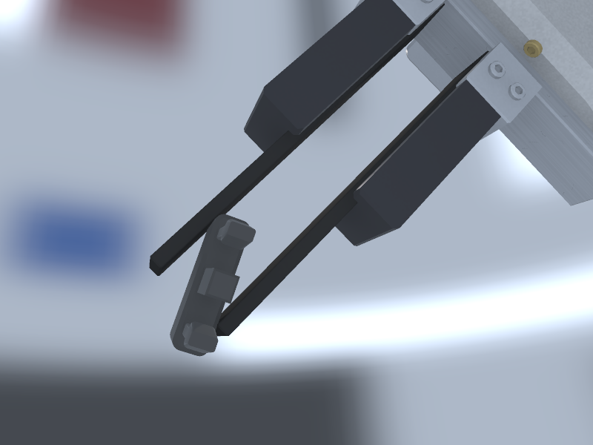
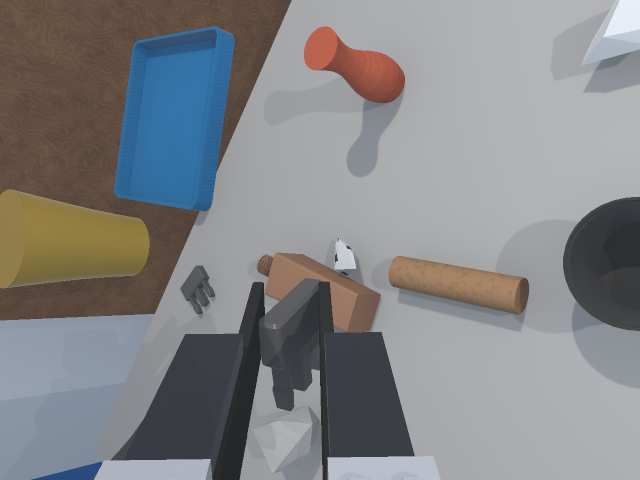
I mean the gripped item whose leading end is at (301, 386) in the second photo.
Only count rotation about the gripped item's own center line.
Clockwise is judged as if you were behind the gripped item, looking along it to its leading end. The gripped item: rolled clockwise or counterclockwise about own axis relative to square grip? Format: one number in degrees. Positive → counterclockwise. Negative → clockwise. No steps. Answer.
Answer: -27

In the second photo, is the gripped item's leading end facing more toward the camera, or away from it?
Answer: away

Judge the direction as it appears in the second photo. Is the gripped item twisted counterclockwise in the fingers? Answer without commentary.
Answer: no

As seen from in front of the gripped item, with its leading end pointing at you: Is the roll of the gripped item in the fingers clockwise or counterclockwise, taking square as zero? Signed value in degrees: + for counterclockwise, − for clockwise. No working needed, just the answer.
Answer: 27
